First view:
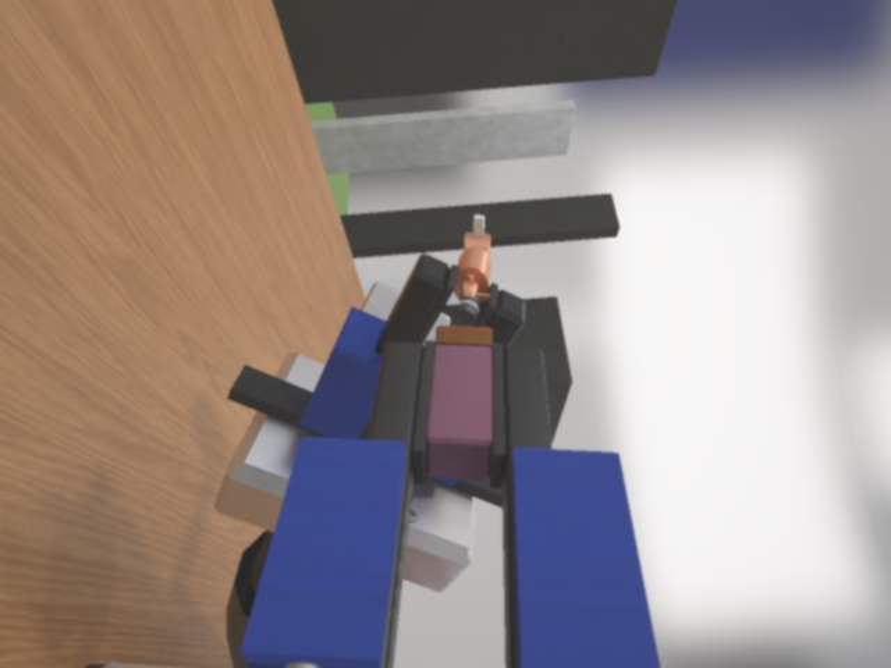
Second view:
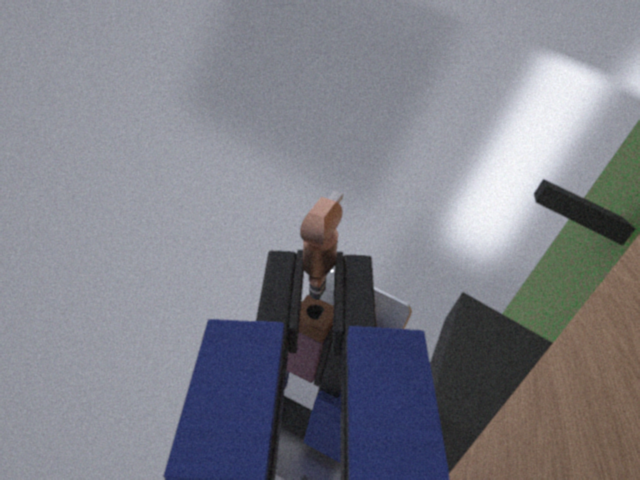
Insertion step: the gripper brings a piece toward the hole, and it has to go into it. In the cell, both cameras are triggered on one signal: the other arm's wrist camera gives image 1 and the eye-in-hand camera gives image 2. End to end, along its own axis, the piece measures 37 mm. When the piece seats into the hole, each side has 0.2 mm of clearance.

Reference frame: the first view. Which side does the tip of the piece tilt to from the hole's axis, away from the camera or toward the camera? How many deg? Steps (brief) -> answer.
Tip at [464, 319]
30 mm back along its center line: [476, 258]
If it were straight, that would be at [467, 252]
The difference has a component of 5.6 px away from the camera
At about 2.78 px/mm, that's 5.6 / 2.78 = 2.0 mm
Its tail end leans asin(2.0 / 30) = 4° that way, so its tip points toward the camera
Answer: 4° toward
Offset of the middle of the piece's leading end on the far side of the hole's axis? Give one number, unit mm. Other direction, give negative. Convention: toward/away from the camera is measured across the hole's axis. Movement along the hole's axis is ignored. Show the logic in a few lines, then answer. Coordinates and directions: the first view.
Tip at [464, 319], hole at [463, 345]
Gap along the axis ≈ 12.0 mm
Pushed straight in, it lands at [463, 352]
Its miss has a component of 6.6 px away from the camera
Scale that way ≈ 2.96 px/mm
Offset = 6.6 / 2.96 = 2.2 mm
Answer: 2.2
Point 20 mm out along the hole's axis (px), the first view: [465, 293]
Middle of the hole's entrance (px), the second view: [315, 312]
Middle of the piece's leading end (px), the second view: [317, 293]
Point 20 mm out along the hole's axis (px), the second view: [324, 273]
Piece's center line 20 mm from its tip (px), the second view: [320, 250]
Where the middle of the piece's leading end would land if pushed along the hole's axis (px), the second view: [313, 316]
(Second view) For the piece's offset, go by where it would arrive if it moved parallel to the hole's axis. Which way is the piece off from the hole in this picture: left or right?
left
